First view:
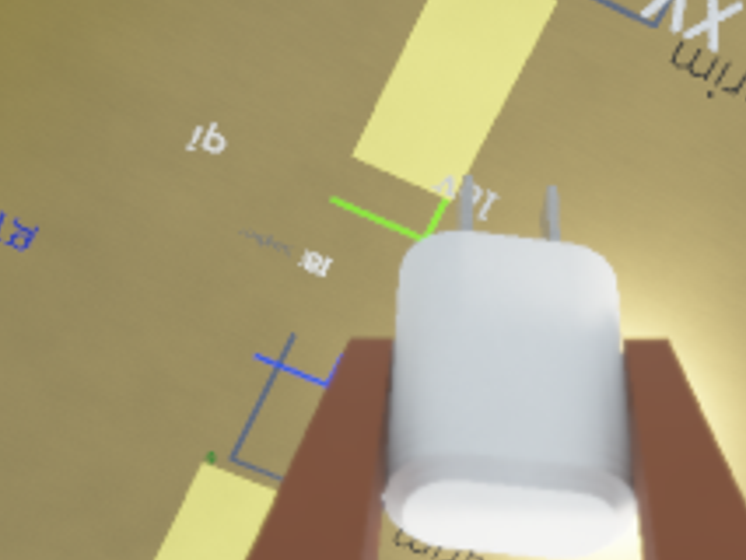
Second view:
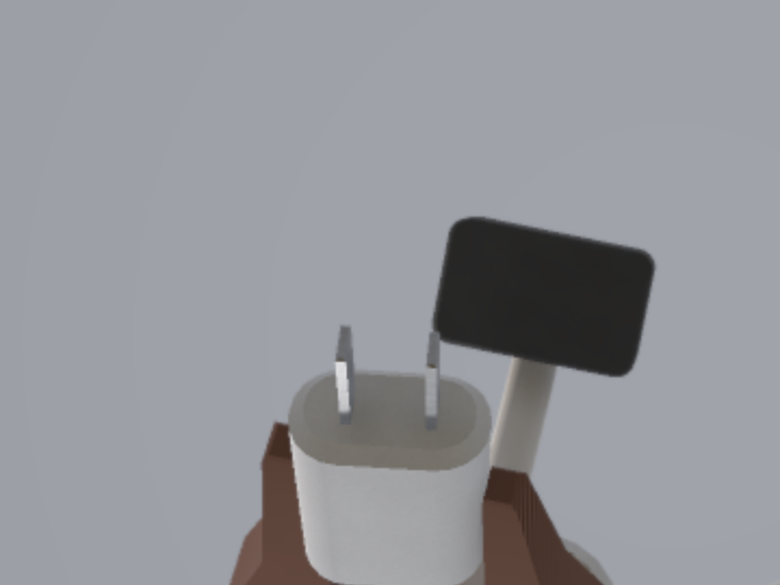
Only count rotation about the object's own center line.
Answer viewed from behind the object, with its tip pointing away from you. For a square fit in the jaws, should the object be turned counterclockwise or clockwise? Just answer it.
Counterclockwise
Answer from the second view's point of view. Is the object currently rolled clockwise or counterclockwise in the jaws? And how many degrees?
10° counterclockwise
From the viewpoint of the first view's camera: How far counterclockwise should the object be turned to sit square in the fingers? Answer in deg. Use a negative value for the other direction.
+10
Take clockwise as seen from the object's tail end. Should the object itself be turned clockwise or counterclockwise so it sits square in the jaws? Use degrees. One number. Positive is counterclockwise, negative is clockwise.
+10
